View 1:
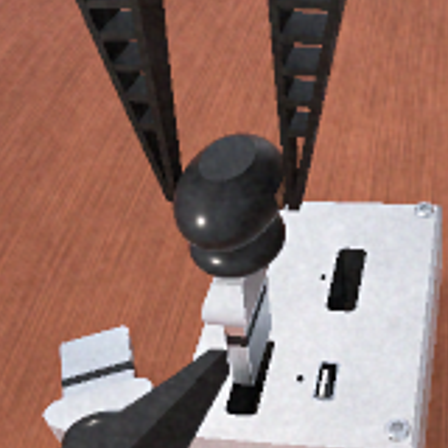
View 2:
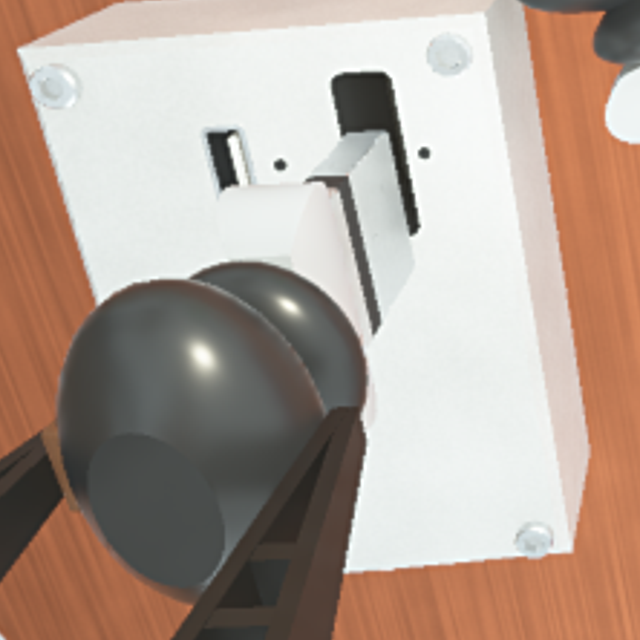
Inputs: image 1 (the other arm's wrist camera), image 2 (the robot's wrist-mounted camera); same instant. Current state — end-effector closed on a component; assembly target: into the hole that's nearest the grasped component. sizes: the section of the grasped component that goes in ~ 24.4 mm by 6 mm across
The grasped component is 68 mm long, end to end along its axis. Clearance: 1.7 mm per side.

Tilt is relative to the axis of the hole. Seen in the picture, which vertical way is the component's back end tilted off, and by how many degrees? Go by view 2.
Down, 4°
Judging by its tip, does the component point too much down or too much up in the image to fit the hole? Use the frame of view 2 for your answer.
up
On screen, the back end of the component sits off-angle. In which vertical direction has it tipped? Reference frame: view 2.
Down
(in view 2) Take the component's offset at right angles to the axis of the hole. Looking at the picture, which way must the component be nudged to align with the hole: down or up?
Up
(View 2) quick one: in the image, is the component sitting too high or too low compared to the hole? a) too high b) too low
b
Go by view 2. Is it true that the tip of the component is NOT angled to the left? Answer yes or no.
yes
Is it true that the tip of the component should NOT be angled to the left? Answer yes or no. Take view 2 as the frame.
no
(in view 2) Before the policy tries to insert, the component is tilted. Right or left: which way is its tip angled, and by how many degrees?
Right, 3 degrees
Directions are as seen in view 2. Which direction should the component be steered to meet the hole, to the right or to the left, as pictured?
It should be steered to the left.
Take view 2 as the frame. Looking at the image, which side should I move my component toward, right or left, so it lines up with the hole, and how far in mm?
Left, 0.8 mm
